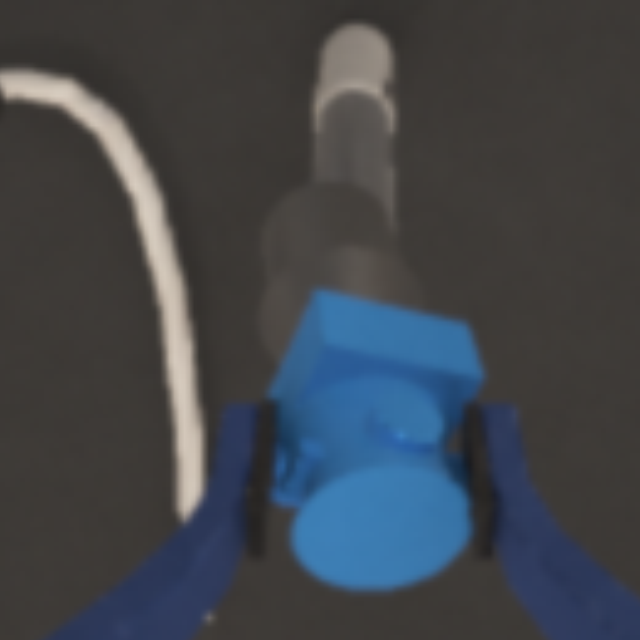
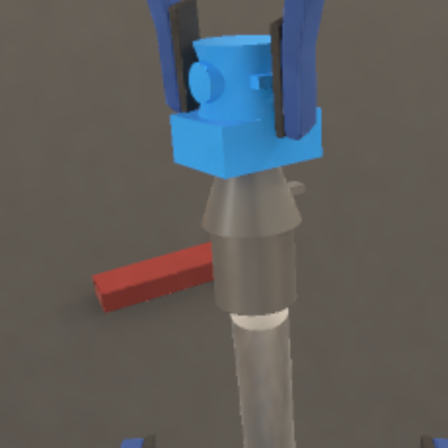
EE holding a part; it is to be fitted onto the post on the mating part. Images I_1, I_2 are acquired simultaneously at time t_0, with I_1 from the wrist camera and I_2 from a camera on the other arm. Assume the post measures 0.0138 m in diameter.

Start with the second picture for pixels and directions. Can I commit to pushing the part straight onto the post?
No. Swing the part's tail end 14° towards the camera, pivoting on its leading end. Shift the part 0.6 mm right and 6.2 mm away from the camera. Then slide it straight on.

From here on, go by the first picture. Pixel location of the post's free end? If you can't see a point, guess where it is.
(349, 246)

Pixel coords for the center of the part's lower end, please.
(327, 234)

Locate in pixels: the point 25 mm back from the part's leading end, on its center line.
(348, 345)

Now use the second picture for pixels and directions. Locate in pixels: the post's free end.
(259, 311)

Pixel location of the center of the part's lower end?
(256, 299)

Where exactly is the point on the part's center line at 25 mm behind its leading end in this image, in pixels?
(250, 193)

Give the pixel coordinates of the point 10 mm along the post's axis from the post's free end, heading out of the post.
(257, 278)

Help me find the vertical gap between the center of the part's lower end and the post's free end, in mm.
8.6

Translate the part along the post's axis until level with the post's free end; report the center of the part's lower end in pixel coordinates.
(258, 328)

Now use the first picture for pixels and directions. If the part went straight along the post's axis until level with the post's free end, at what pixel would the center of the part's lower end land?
(329, 212)
